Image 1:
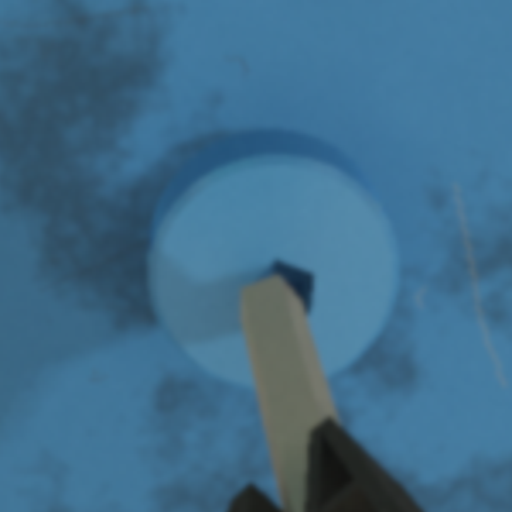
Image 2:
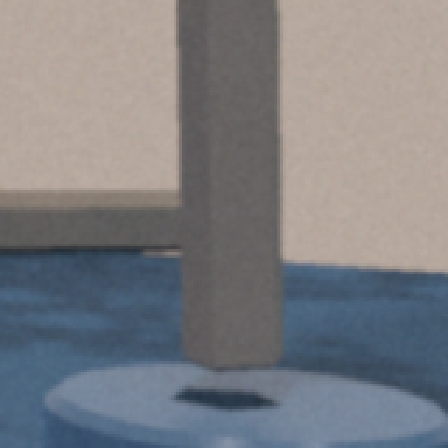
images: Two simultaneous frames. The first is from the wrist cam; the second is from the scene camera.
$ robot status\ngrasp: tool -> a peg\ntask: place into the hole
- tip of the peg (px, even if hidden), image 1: (268, 302)
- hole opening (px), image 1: (283, 292)
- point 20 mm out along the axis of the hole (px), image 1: (294, 348)
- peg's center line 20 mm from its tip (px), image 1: (285, 369)
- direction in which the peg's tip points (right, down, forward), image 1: [-0.13, -0.38, 0.92]
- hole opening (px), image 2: (224, 399)
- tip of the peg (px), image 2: (236, 363)
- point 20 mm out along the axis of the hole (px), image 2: (240, 186)
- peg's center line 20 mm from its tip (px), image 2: (233, 151)
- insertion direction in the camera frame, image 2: [-0.06, 0.98, 0.21]
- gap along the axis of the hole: 3.0 mm
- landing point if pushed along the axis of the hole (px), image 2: (233, 395)
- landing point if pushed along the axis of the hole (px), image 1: (266, 294)
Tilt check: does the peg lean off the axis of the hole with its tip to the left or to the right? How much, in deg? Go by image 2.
5.1 deg right
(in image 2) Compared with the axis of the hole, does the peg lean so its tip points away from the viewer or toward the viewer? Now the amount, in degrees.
1.3 deg away
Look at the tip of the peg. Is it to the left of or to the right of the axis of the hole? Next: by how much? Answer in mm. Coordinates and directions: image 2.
0.8 mm right
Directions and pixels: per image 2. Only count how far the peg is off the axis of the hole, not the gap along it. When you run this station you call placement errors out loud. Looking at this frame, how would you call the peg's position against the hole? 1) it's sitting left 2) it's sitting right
2
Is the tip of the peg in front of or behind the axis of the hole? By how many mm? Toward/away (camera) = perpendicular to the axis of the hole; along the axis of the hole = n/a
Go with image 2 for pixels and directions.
2.4 mm behind
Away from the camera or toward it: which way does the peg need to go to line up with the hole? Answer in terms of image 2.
toward
